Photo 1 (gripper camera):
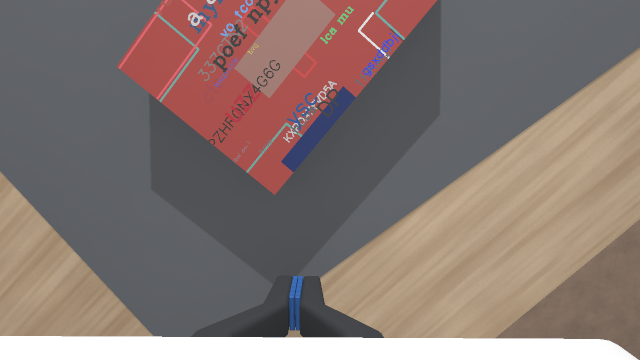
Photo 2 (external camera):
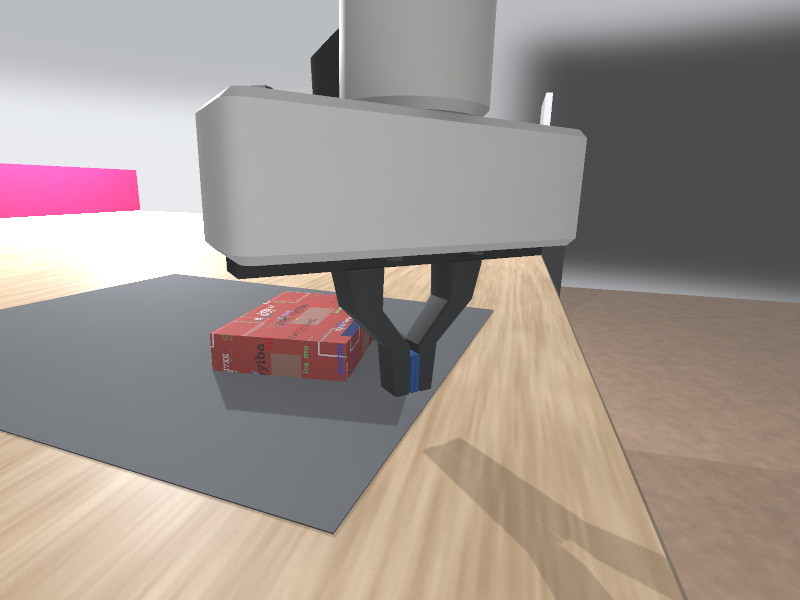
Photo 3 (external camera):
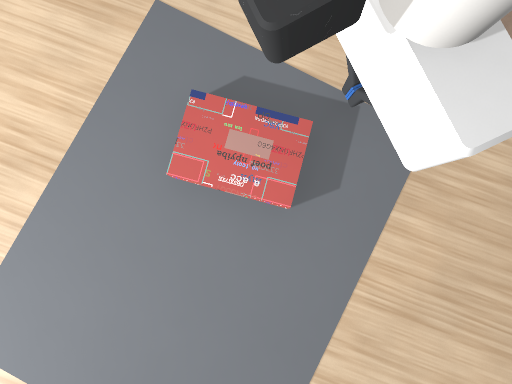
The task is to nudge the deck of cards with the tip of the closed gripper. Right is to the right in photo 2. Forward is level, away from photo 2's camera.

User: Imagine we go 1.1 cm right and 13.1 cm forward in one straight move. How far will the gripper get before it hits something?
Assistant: All the way
